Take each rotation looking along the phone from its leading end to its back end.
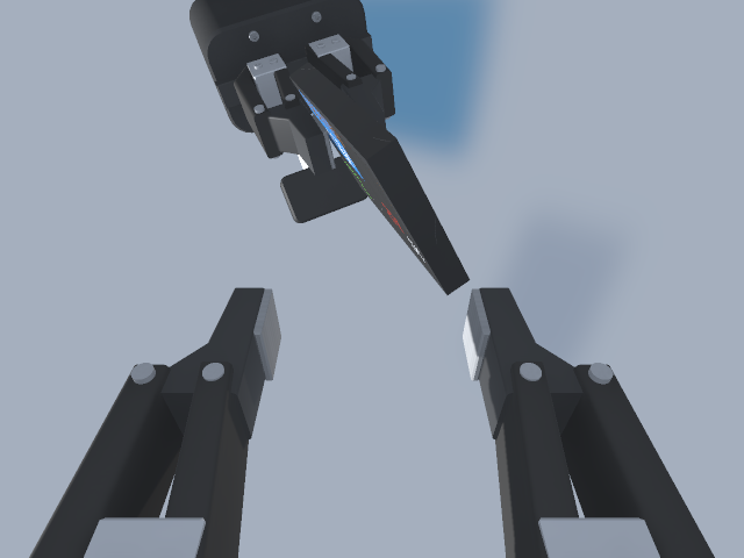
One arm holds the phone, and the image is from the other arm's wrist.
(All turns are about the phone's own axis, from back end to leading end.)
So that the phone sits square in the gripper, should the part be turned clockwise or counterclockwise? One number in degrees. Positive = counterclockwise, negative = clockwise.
-17
